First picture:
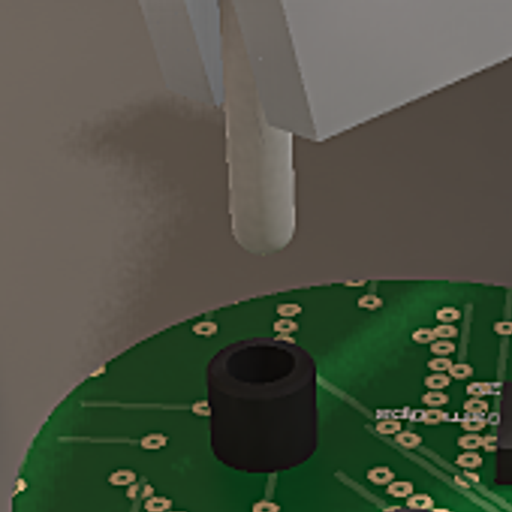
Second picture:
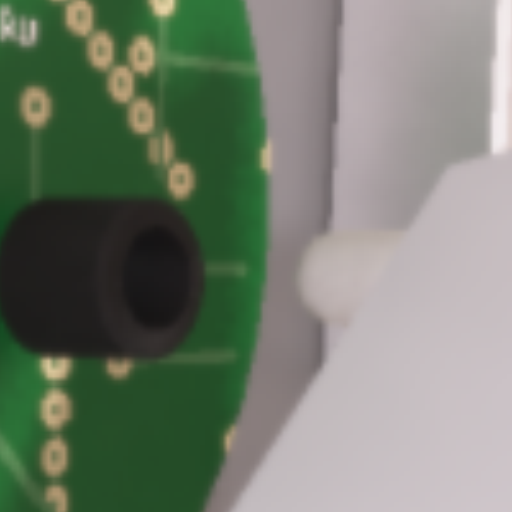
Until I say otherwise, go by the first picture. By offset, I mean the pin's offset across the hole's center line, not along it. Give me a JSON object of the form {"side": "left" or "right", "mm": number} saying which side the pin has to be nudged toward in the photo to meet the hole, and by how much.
{"side": "left", "mm": 0.7}

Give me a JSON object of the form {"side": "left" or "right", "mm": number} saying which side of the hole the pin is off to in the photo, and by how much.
{"side": "right", "mm": 0.7}

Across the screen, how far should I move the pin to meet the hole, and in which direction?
0.7 mm to the left
